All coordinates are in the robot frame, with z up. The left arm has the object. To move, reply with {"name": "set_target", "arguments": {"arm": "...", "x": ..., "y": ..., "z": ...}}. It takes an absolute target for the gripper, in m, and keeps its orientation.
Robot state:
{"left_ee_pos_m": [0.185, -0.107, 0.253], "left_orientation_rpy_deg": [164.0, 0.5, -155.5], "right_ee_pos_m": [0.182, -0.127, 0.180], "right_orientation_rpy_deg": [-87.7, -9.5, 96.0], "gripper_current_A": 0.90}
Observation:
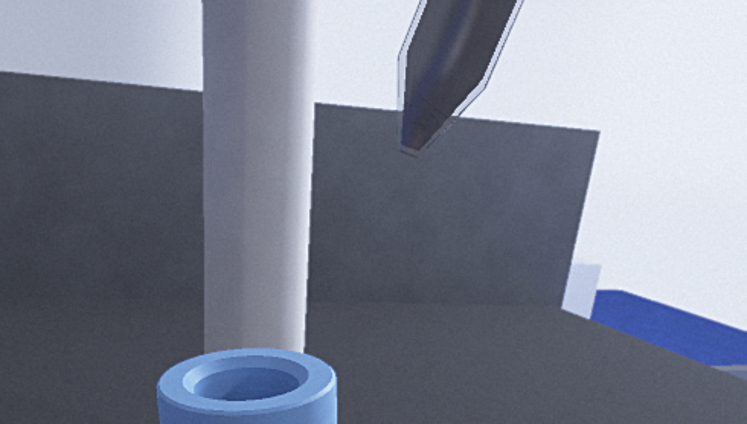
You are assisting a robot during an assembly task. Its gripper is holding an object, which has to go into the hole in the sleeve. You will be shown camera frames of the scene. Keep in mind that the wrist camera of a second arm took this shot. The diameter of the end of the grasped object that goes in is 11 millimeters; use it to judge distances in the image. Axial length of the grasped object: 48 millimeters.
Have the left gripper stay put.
{"name": "set_target", "arguments": {"arm": "left", "x": 0.185, "y": -0.107, "z": 0.253}}
